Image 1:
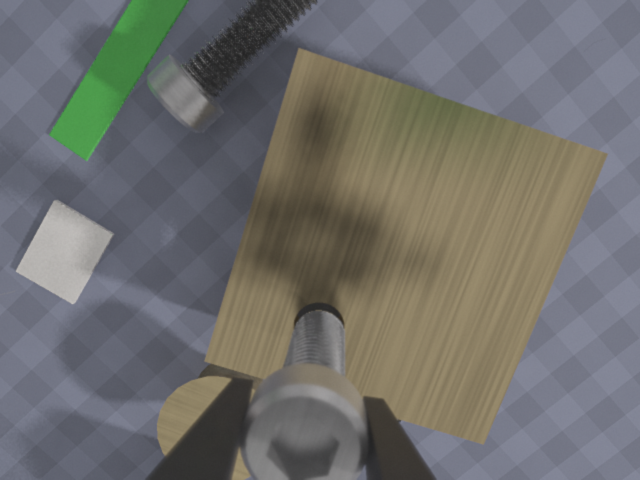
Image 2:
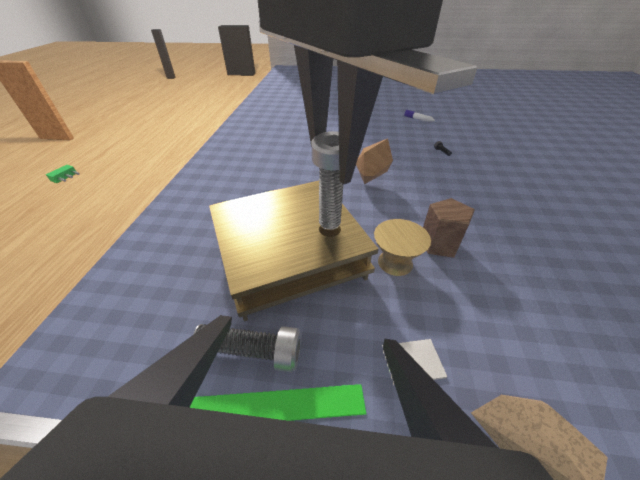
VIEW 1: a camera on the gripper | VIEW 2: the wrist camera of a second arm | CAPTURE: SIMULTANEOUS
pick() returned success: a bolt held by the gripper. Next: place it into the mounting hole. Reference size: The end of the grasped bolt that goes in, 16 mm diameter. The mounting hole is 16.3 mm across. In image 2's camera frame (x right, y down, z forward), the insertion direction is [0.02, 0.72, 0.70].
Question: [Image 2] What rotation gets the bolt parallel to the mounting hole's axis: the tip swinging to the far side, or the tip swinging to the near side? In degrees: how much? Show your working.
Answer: Tip at [329, 222]
50 mm back along its center line: [332, 160]
If it were straight, that would be at [331, 158]
The difference has a component of 2.3 px to the near side
At about 0.82 px/mm, that's 2.3 / 0.82 = 2.8 mm
Its rear end leans asin(2.8 / 50) = 3° that way, so its tip points to the far side
Final answer: near side, 3 degrees
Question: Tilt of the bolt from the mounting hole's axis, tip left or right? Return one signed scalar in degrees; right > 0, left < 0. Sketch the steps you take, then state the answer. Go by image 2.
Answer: Tip at [329, 222]
50 mm back along its center line: [332, 160]
If it were straight, that would be at [331, 158]
The difference has a component of 1.1 px right
At about 1.68 px/mm, that's 1.1 / 1.68 = 0.7 mm
Its rear end leans asin(0.7 / 50) = 1° that way, so its tip points left
Final answer: -1
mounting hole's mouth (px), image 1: [318, 326]
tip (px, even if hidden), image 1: [319, 334]
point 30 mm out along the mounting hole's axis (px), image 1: [318, 368]
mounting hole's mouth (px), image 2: [329, 229]
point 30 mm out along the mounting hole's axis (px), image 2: [330, 195]
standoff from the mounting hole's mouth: 6.4 mm
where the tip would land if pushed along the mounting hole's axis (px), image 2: [329, 229]
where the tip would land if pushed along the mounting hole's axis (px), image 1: [319, 326]
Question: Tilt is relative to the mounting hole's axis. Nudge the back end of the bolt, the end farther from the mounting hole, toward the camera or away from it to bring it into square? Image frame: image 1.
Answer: Away from it
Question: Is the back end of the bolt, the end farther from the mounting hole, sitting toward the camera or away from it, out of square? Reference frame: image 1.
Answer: Toward the camera
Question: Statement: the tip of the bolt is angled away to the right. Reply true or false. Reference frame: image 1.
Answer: true
